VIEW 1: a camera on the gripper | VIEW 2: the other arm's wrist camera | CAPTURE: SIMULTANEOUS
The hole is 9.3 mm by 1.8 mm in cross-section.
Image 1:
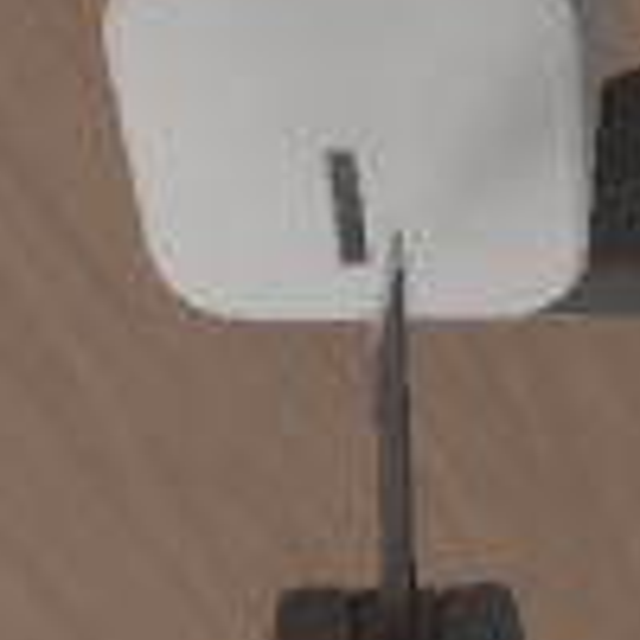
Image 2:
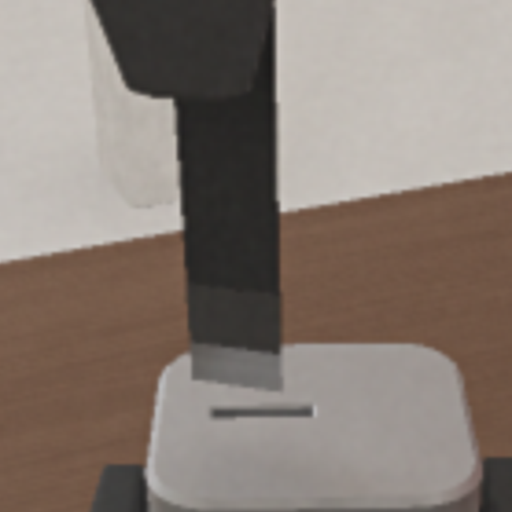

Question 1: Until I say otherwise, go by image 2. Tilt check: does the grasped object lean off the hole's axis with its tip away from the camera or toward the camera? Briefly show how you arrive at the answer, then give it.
Tip at (237, 383)
20 mm back along its center line: (228, 179)
If it were straight, that would be at (228, 166)
The difference has a component of 10.8 px toward the camera
At about 4.31 px/mm, that's 10.8 / 4.31 = 2.5 mm
Its rear end leans asin(2.5 / 20) = 7° that way, so its tip points away from the camera
=> Away
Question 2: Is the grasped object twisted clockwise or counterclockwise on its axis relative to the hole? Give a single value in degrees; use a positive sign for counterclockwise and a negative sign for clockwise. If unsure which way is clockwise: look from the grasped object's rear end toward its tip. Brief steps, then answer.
Across its tip, its midline runs from (193, 377) to (281, 390)
Matched to the hole, that would run from (191, 384) to (283, 383)
So it's rolled about 16° clockwise
=> -16
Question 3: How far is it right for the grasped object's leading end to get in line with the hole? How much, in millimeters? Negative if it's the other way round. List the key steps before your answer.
Tip at (237, 383), hole at (262, 411)
Gap along the axis ≈ 4.5 mm
Pushed straight in, it lands at (239, 427)
Its miss has a component of 24.0 px left
Scale that way ≈ 10.95 px/mm
Offset = 24.0 / 10.95 = 2.2 mm
=> 2.2
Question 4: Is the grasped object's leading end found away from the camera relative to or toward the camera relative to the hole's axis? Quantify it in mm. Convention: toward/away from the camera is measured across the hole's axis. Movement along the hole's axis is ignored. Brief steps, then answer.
Image 2: tip at (237, 383), hole at (262, 411)
Image 1: tip at (387, 278), hole at (347, 210)
Let g be the gap along the axis, d the offset away from image 2's camera, and s the offset to the right in image 2
s ≈ -2.2 mm
In image 2 it looks 2.5 mm out along the axis: 0.87 g + 0.49 d = 2.5
In image 1 it looks 3.4 mm across the axis (right is positive): -0.96 d - 0.28 s = 3.4
Solving: g = 4.5 mm, d = -2.9 mm
=> Toward, 2.9 mm
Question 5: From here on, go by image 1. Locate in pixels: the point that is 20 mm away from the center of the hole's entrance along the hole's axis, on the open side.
(310, 418)
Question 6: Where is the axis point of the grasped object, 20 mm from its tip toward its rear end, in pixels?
(394, 493)
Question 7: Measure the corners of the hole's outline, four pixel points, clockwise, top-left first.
(326, 153), (353, 153), (368, 264), (342, 264)
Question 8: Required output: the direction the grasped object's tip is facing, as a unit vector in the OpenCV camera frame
[-0.02, -0.74, 0.67]
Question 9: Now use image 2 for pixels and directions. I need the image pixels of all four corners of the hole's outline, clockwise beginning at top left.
(212, 407), (312, 405), (313, 414), (211, 416)
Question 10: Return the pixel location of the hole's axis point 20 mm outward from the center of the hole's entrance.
(256, 205)
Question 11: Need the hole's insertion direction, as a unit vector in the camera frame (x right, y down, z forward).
[0.02, 0.83, 0.55]
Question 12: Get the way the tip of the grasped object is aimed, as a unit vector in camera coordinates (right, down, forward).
[0.02, 0.76, 0.65]
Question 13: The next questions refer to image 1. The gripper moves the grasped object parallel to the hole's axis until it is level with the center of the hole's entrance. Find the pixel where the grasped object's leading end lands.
(394, 234)
